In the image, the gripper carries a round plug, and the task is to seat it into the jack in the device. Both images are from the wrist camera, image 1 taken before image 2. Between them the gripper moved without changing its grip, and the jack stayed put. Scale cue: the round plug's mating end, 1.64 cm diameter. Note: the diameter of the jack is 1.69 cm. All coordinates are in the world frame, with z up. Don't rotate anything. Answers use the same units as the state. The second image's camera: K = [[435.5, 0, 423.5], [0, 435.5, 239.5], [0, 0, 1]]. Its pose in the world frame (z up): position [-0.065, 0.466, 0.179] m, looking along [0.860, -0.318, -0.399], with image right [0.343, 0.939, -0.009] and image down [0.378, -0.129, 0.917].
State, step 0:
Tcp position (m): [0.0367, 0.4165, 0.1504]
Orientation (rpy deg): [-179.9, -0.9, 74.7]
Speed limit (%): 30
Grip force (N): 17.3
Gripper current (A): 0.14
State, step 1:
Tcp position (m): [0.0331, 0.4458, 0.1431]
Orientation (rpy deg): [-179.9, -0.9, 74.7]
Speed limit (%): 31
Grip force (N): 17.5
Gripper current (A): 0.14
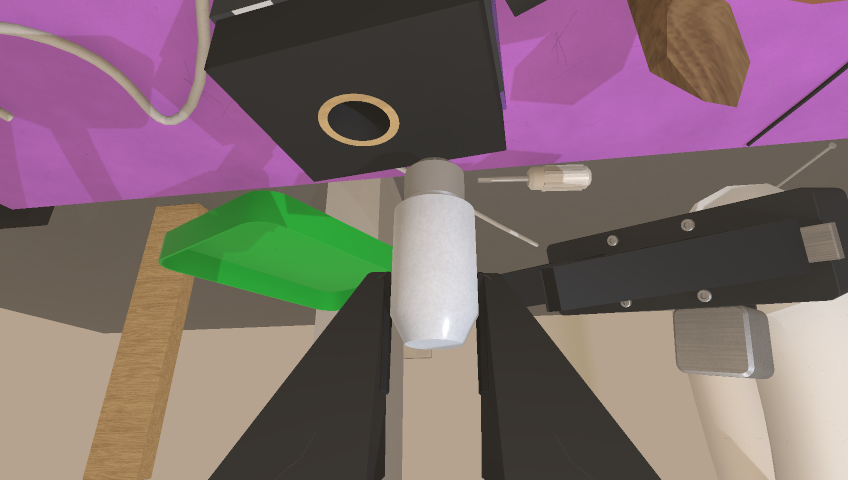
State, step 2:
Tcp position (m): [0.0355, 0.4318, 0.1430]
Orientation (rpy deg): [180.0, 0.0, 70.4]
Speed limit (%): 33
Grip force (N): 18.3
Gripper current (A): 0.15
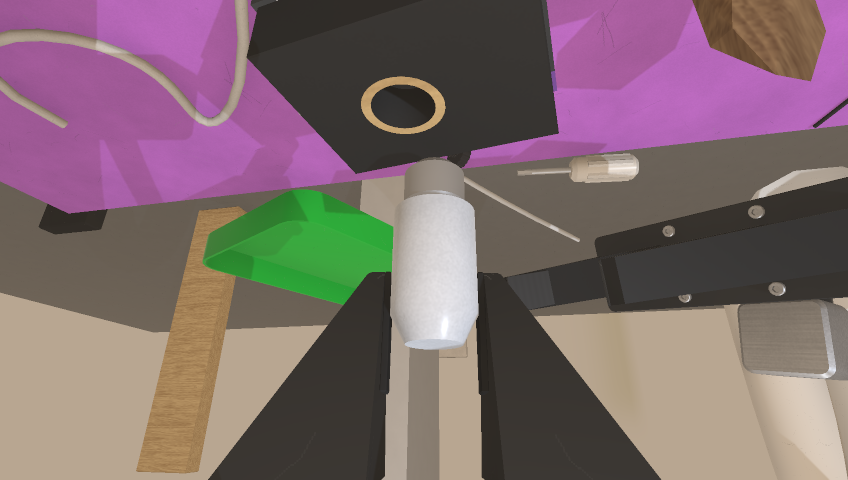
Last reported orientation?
[180.0, 0.0, 70.4]

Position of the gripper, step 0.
[0.0367, 0.4165, 0.1504]

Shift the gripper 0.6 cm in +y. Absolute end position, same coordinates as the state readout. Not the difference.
[0.0355, 0.4378, 0.1430]
